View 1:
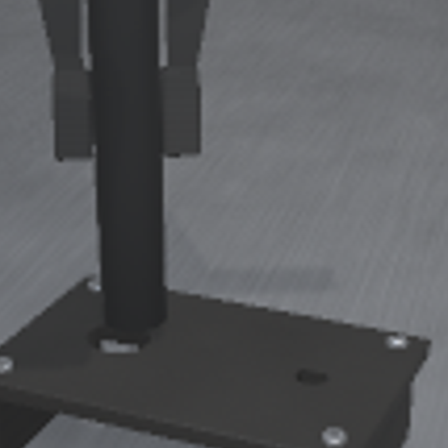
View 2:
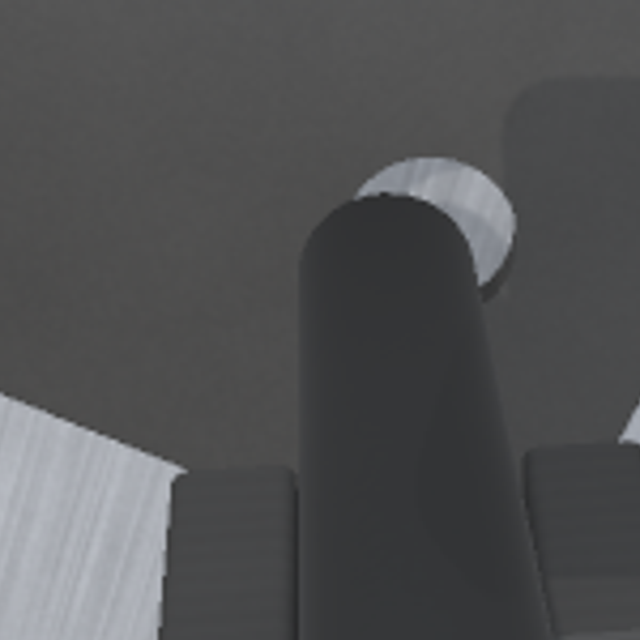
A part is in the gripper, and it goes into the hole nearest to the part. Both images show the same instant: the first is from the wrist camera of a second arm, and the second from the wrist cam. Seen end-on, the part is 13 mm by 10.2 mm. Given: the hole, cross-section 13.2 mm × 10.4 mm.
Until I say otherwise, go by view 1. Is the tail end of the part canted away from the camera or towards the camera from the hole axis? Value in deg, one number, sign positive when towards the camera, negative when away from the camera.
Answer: 0
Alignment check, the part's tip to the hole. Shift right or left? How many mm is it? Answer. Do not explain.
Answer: 3.3 mm left
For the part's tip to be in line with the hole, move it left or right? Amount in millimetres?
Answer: 3.3 mm left
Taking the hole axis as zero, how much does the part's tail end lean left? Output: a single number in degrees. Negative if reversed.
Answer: 1
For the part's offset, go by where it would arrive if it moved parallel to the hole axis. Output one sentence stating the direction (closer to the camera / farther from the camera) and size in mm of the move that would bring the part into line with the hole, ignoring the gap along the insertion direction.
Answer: Move it 1.2 mm closer to the camera.
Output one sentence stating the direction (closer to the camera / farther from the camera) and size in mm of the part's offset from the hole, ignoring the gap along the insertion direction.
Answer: The part is 1.2 mm farther from the camera.
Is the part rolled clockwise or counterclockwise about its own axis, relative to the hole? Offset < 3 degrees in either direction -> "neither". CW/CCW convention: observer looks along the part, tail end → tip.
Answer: counterclockwise
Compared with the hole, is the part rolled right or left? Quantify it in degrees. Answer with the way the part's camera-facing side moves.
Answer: 29 degrees right
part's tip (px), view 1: [135, 317]
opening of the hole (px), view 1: [119, 337]
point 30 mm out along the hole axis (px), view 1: [115, 198]
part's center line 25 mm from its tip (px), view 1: [129, 202]
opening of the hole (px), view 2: [429, 241]
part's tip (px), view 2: [386, 276]
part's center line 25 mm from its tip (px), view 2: [402, 424]
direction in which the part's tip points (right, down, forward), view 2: [-0.08, -0.30, 0.95]
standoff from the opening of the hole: 3.8 mm
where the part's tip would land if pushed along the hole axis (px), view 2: [385, 257]
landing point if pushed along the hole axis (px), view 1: [135, 334]
